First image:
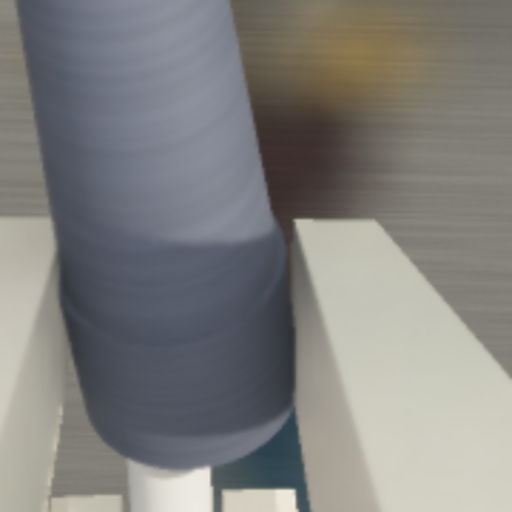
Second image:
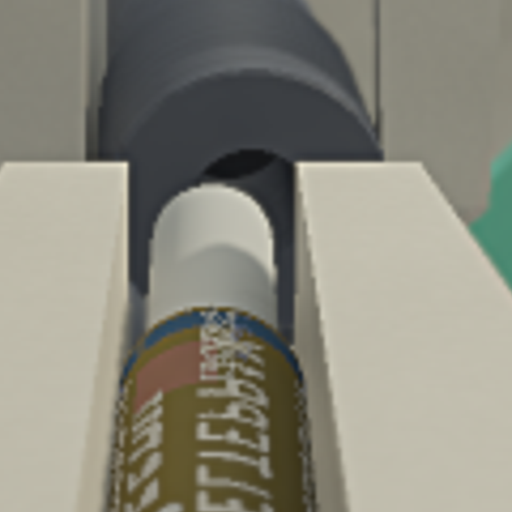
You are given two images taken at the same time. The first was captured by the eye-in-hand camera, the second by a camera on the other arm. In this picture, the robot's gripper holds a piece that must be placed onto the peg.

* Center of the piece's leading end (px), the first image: (191, 383)
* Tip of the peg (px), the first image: (167, 447)
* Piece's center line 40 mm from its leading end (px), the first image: (126, 21)
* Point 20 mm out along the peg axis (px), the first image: (156, 274)
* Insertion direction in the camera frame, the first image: [0.05, 0.87, 0.49]
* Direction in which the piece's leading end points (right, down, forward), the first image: [0.14, 0.80, 0.59]
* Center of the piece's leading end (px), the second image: (249, 205)
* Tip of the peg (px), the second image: (212, 243)
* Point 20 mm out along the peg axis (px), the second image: (212, 150)
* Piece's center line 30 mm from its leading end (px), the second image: (211, 43)
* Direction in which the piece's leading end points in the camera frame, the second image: [0.09, 0.26, -0.96]
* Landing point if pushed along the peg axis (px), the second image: (251, 244)
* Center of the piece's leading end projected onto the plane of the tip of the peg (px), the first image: (194, 446)

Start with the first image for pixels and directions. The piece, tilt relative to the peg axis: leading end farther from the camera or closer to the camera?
Farther

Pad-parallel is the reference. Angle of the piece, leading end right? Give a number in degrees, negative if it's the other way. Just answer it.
+7

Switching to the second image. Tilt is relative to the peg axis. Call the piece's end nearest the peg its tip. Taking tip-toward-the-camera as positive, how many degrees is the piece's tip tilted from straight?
-7 degrees

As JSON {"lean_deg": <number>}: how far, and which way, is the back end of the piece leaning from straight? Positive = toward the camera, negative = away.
{"lean_deg": 7}
